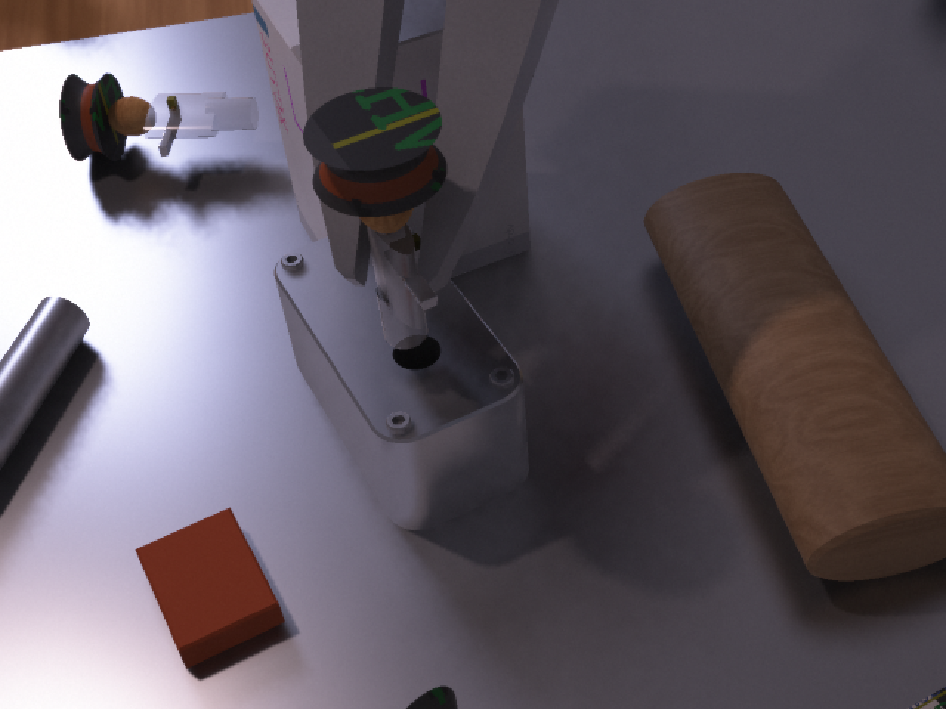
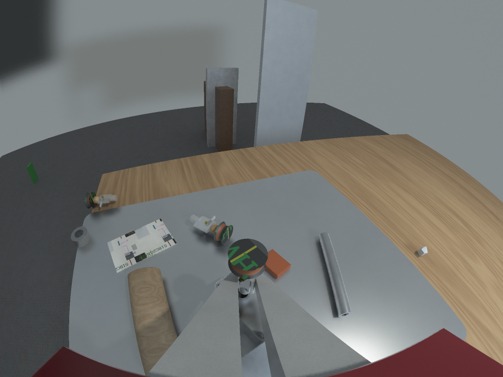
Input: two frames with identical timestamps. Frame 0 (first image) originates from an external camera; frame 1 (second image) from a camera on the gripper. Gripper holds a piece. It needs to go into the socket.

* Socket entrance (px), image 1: [416, 352]
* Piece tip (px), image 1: [406, 334]
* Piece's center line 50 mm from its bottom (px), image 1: [376, 151]
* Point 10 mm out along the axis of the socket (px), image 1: [412, 320]
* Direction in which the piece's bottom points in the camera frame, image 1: [0.08, 0.69, 0.72]
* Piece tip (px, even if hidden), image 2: [244, 289]
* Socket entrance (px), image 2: [242, 292]
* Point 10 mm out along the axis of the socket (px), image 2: [242, 287]
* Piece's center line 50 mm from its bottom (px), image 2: [247, 258]
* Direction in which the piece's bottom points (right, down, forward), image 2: [-0.06, 0.81, 0.58]
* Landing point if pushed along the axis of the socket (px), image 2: [244, 292]
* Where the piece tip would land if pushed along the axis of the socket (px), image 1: [408, 351]
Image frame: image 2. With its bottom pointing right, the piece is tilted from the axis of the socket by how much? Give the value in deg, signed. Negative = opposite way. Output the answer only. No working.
0
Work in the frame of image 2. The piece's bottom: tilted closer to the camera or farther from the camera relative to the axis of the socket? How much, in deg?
0°
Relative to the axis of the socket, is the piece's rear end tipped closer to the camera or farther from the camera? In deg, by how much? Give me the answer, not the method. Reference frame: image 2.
0°
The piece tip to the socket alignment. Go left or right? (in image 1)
Right
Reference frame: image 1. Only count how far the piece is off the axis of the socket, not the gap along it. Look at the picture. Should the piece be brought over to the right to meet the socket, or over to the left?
right
